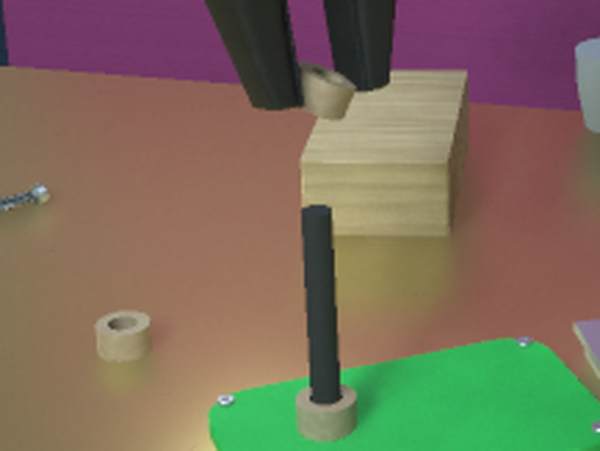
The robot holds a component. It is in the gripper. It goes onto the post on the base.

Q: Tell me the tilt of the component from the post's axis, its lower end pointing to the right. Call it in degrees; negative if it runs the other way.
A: -25

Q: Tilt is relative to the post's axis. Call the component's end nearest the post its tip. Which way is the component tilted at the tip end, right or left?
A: Left

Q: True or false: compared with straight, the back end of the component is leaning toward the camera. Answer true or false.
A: false

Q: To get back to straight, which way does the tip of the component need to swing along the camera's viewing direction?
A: Away from the camera

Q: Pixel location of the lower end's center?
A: (313, 107)

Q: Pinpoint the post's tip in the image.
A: (316, 210)

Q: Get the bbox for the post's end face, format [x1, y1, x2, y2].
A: [300, 204, 331, 216]

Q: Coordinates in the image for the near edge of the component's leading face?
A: (315, 115)

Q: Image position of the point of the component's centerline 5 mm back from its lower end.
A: (322, 86)

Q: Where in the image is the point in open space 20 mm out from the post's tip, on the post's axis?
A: (311, 126)

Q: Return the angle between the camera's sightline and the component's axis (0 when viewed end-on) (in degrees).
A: 77

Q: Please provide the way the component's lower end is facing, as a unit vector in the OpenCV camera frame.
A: [-0.40, 0.90, 0.17]

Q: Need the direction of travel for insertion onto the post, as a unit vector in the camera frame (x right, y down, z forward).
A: [0.02, 0.95, 0.32]

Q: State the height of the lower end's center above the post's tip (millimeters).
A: 24.5

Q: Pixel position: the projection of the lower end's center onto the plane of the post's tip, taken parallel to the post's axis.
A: (319, 210)
